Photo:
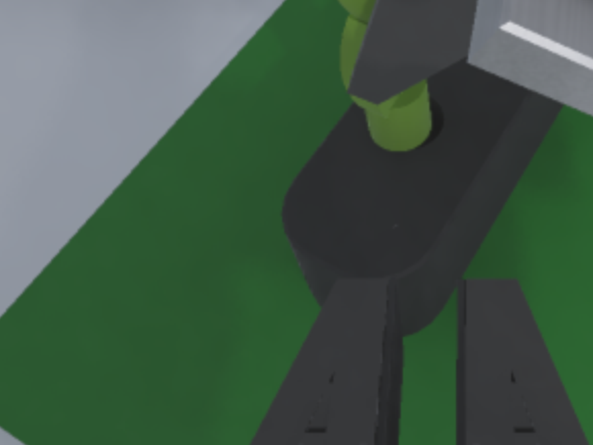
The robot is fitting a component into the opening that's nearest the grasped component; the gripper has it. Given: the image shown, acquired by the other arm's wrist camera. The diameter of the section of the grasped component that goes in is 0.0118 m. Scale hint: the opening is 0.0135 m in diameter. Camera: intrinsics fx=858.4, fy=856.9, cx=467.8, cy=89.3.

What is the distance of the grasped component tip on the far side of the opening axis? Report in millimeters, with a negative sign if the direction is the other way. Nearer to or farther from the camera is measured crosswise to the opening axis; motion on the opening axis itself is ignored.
-1.6

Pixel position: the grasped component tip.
[400, 126]

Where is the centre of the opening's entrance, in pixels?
[409, 120]

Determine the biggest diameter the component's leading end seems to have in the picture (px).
59

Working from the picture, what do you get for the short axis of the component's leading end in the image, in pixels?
48

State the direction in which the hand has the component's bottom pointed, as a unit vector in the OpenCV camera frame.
[0.03, 0.59, 0.81]

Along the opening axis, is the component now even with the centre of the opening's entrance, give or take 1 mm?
Yes

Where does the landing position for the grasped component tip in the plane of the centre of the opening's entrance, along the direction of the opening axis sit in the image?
[400, 128]

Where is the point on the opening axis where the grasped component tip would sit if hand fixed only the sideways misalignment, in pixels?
[408, 118]
